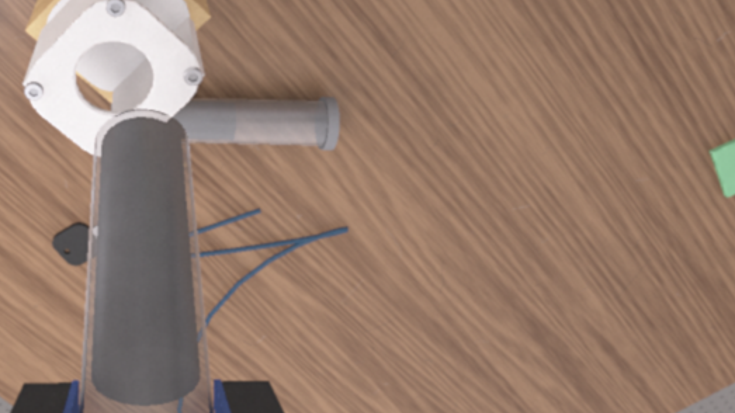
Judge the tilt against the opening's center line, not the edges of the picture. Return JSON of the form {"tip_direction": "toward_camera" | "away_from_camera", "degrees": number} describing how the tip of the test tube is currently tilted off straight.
{"tip_direction": "toward_camera", "degrees": 13}
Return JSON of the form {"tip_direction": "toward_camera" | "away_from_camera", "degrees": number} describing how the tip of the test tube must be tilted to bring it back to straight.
{"tip_direction": "away_from_camera", "degrees": 13}
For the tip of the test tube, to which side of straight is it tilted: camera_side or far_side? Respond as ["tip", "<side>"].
["tip", "camera_side"]
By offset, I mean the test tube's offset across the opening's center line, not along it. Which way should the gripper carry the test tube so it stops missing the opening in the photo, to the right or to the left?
It should carry it to the left.
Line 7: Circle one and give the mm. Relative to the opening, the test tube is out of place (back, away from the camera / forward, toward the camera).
Forward, toward the camera, 3 mm
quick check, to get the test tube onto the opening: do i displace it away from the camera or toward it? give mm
away from the camera, 3 mm
